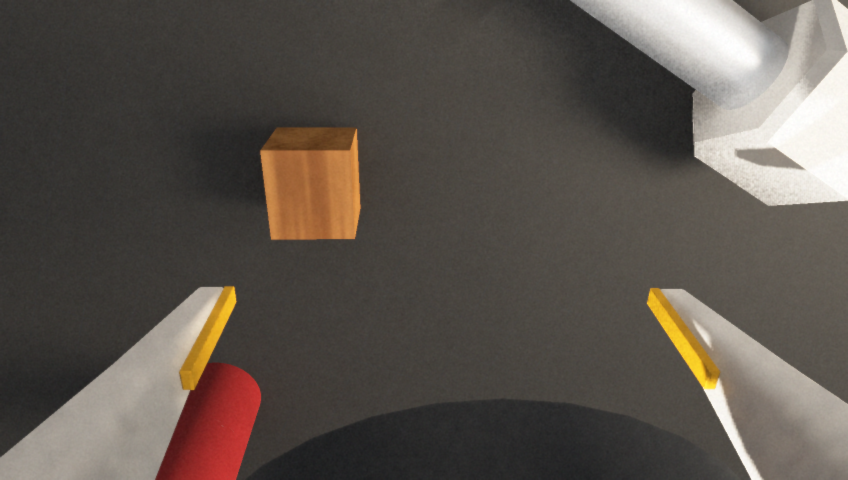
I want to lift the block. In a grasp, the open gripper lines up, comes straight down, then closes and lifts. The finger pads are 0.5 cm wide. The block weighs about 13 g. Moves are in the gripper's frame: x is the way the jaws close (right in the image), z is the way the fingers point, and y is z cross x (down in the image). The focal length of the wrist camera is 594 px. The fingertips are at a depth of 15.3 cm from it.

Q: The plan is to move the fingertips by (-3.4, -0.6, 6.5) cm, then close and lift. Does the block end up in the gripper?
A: Yes

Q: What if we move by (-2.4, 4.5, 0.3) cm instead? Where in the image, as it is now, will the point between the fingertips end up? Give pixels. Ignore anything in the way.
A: (355, 418)

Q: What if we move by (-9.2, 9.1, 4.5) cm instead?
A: (192, 433)

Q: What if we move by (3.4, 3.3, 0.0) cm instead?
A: (558, 393)

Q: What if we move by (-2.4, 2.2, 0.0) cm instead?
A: (352, 362)

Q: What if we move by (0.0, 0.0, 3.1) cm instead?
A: (438, 240)

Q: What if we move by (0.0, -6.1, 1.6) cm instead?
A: (449, 37)

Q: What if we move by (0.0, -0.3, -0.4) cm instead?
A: (445, 290)

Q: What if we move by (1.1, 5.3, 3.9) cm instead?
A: (463, 364)
